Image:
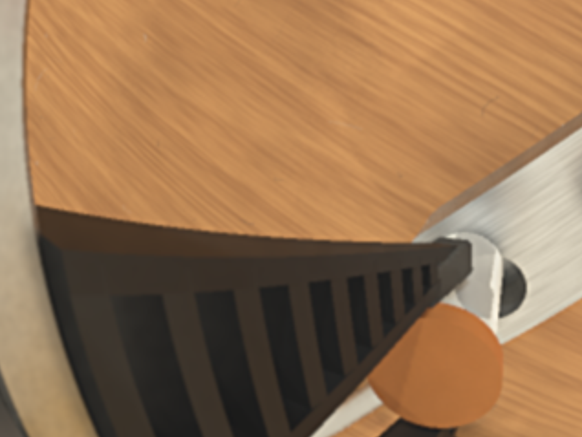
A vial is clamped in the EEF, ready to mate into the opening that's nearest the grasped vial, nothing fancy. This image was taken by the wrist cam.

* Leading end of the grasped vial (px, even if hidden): [466, 265]
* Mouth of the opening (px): [490, 287]
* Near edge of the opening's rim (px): [498, 255]
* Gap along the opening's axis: 1 mm
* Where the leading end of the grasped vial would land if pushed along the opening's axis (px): [467, 263]
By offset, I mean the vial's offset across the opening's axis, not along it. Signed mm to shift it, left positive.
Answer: -8 mm
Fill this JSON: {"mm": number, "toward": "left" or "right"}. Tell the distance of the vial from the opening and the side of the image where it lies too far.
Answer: {"mm": 8, "toward": "left"}
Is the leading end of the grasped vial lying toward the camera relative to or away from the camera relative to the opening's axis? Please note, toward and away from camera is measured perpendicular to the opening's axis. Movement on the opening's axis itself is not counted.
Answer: Toward
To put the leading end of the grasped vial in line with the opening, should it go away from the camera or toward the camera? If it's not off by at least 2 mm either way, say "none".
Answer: Away
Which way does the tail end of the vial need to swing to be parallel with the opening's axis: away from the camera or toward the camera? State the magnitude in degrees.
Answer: 0°
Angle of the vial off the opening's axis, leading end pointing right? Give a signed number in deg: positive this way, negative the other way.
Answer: 0
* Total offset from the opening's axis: 10 mm
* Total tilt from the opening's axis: 0°
